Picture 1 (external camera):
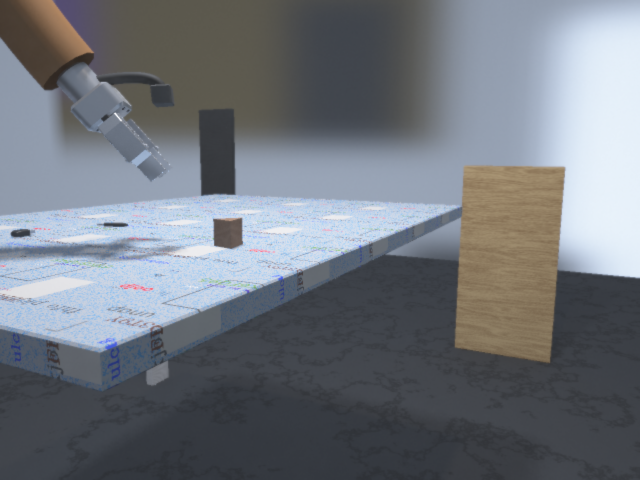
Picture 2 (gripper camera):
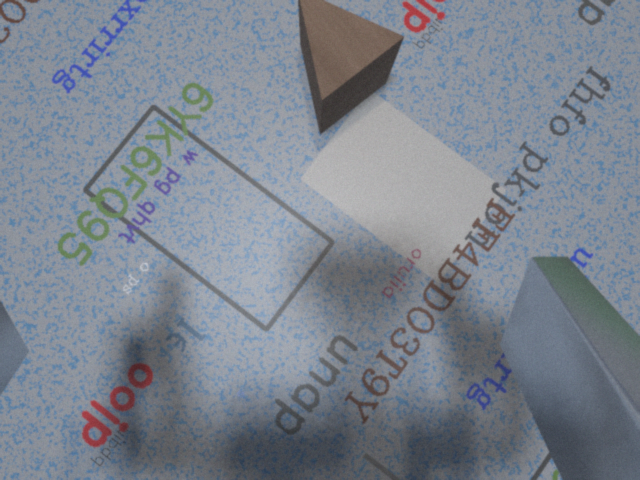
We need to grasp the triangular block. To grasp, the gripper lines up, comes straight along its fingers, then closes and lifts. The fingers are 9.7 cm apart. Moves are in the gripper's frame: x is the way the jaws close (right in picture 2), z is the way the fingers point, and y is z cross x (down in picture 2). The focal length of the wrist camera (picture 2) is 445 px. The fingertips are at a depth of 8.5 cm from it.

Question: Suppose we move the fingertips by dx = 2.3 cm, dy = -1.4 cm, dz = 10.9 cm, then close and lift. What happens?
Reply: It's held firmly, and lifts cleanly.
